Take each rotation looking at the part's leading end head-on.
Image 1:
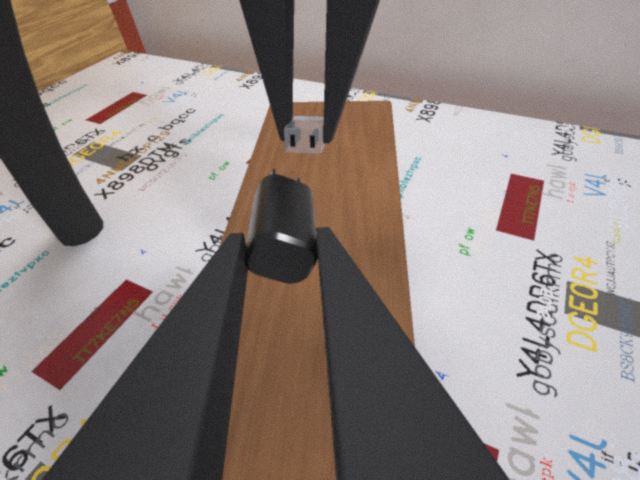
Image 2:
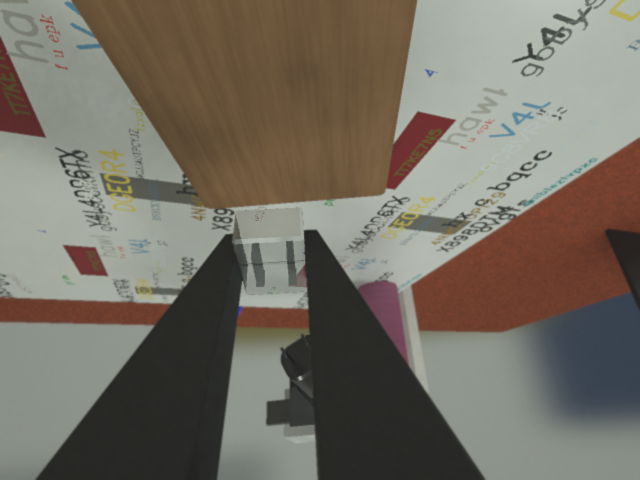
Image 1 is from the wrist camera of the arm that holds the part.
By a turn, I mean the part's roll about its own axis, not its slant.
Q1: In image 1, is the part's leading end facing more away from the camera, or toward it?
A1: Away

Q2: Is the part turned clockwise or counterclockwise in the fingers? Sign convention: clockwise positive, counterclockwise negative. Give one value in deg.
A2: -27
